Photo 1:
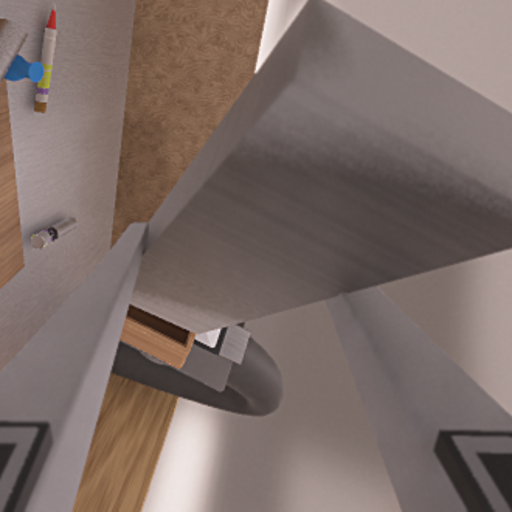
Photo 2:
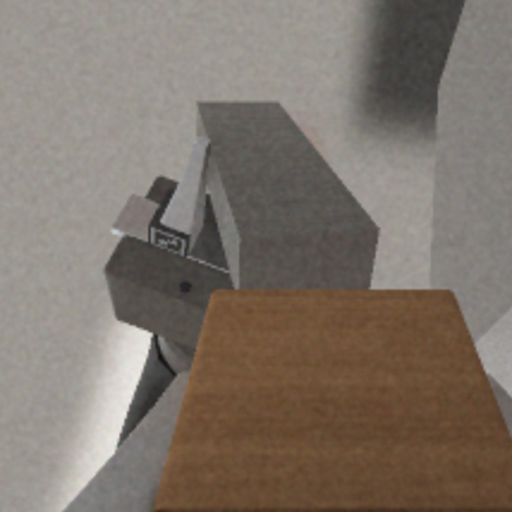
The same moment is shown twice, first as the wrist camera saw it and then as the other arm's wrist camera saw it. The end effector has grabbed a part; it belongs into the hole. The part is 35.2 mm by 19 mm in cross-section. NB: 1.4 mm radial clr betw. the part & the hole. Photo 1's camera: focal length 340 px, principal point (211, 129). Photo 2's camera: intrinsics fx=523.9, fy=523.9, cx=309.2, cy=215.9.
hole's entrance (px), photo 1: (156, 299)
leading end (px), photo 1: (163, 288)
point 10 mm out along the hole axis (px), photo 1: (157, 292)
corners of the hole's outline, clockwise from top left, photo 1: (131, 260), (204, 294), (184, 344), (106, 305)
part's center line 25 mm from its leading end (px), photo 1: (185, 272)
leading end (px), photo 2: (309, 266)
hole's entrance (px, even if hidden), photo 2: (331, 347)
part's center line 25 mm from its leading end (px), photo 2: (286, 219)
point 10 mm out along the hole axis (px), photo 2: (329, 313)
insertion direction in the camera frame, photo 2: [0.00, 0.48, -0.88]
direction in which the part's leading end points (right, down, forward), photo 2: [0.27, 0.46, -0.84]
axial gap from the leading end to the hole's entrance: 32.9 mm
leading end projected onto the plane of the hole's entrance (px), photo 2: (309, 361)
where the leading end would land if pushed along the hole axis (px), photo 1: (161, 312)
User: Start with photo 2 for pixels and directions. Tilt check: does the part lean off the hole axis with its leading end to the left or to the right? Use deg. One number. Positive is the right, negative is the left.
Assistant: 16
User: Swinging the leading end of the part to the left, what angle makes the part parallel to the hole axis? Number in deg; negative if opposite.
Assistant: 16
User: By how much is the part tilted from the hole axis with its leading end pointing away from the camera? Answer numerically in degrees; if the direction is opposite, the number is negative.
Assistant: 1
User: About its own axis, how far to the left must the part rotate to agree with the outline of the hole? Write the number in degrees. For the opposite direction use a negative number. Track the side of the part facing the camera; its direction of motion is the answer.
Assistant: 5
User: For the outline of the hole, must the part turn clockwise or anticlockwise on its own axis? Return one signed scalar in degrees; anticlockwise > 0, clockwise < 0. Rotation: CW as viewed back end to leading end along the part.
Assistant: -5
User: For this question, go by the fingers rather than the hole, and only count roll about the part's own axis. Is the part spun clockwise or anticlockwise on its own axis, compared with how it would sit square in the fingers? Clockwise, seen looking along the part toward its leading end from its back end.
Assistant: clockwise
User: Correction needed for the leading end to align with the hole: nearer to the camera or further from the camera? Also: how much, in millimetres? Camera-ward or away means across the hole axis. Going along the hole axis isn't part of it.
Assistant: 3.6 mm nearer
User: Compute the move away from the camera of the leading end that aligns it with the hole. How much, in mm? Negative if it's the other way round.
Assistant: -3.6
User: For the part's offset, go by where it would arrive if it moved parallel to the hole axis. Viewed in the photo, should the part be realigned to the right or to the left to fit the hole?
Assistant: Right
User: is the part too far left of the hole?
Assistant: yes
